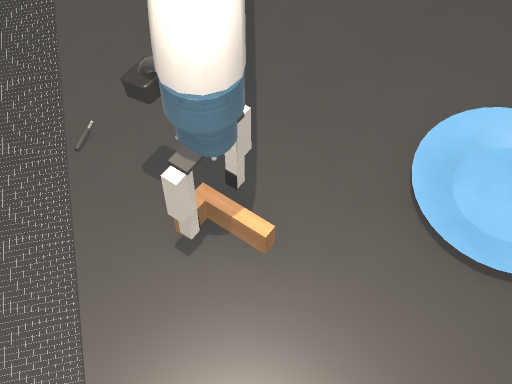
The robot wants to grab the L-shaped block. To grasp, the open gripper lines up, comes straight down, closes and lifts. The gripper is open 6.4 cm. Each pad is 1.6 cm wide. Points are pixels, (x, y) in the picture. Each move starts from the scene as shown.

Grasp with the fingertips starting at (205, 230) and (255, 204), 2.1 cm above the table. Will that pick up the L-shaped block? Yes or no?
Yes

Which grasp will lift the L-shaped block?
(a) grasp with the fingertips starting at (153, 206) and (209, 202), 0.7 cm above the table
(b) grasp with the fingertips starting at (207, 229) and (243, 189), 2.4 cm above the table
(b)

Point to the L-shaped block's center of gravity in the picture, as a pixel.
(222, 217)

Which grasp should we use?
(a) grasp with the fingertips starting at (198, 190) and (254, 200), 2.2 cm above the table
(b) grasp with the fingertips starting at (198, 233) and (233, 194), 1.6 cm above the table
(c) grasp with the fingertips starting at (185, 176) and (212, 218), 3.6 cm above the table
(b)

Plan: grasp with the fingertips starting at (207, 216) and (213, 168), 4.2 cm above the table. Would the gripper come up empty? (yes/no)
yes

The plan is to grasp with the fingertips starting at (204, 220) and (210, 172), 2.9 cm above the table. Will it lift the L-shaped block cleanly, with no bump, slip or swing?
Yes
